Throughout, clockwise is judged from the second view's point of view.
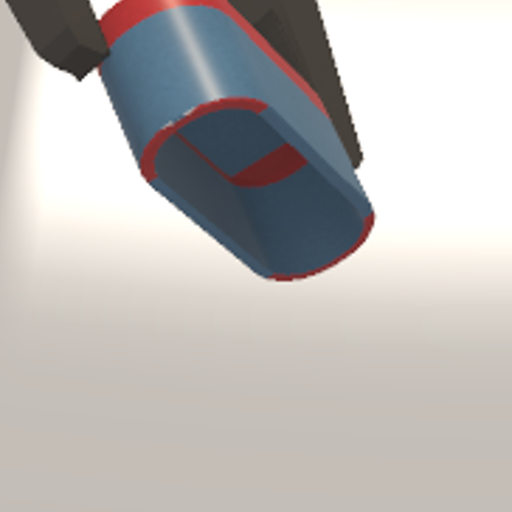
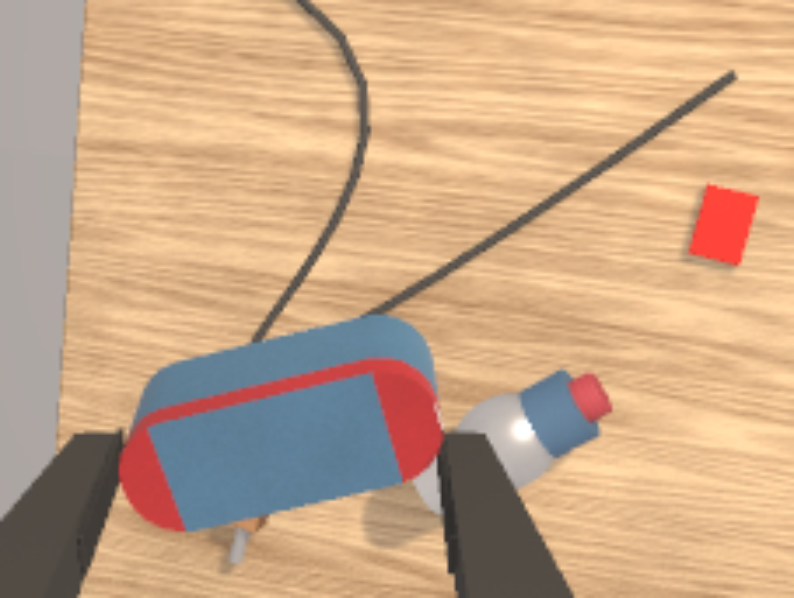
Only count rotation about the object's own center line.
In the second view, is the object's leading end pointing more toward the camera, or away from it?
Away
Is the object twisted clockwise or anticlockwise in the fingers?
Anticlockwise
